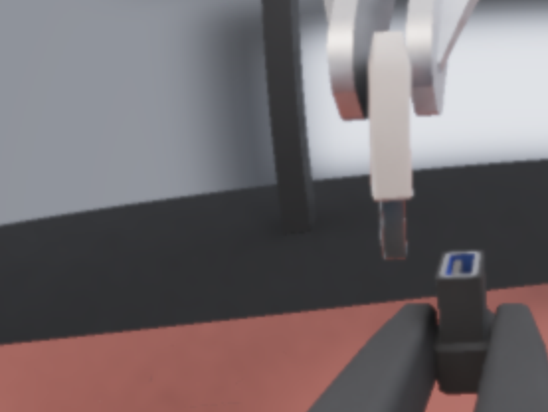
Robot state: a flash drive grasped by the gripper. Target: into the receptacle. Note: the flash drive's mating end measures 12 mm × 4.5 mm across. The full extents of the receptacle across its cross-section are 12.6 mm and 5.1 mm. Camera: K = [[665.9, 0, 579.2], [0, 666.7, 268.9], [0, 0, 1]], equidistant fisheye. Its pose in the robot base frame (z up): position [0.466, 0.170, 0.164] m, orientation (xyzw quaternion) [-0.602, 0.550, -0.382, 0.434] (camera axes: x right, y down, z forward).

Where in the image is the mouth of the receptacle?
[460, 263]

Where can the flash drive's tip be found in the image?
[393, 249]

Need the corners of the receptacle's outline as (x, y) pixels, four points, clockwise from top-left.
[450, 254], [475, 253], [472, 274], [444, 275]

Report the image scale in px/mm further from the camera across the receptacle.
1.7

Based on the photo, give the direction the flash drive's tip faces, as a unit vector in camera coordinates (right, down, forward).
[-0.04, 0.94, 0.34]

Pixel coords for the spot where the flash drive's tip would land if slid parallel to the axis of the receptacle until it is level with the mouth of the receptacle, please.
[394, 260]

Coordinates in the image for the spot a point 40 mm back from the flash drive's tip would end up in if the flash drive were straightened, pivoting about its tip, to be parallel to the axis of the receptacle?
[379, 46]

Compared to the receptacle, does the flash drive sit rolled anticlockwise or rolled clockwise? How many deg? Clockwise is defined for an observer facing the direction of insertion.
Anticlockwise, 14 degrees

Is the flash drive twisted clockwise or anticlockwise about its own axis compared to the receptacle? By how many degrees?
Anticlockwise, 14 degrees

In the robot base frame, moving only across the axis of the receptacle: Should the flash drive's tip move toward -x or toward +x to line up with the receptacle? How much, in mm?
-x, 1 mm

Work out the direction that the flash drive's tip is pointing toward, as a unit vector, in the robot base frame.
[0.00, 0.05, -1.00]

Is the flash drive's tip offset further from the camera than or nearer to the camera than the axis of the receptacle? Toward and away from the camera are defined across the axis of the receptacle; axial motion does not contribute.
Further

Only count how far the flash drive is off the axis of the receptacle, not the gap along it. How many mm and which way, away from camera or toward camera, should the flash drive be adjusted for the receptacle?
6 mm toward the camera.

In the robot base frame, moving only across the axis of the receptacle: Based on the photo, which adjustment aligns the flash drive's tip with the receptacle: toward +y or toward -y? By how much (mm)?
-y, 14 mm

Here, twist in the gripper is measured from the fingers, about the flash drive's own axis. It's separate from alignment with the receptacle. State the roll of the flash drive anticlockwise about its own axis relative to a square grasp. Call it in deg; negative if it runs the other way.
14

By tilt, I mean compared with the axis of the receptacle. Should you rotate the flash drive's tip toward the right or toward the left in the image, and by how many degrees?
Toward the right, 2°

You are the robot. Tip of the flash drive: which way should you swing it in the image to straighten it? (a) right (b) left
a

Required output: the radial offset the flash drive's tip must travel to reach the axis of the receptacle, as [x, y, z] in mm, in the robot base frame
[-1.4, -14.4, -0.1]

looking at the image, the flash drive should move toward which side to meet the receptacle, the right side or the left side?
the right side

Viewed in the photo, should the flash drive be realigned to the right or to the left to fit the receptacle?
Right
